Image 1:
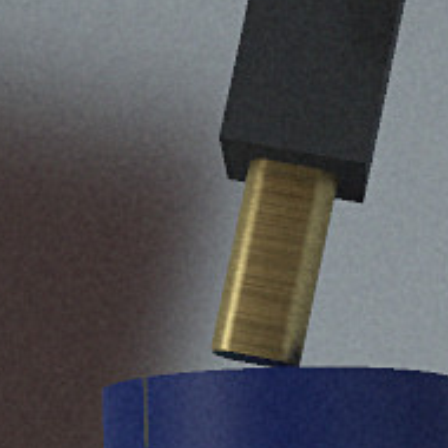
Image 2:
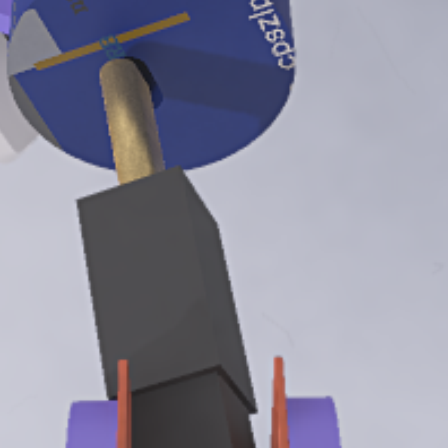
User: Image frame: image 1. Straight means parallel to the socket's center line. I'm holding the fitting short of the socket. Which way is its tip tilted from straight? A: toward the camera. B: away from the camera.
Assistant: A
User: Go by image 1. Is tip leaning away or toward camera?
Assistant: toward
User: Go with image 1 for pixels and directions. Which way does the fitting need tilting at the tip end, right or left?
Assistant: Right
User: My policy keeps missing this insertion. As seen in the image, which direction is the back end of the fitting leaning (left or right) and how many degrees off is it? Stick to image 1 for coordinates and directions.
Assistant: Right, 13 degrees
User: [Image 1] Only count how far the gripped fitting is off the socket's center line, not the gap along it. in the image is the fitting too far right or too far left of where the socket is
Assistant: too far left
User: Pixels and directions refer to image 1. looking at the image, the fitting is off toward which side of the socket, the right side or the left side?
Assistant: the left side
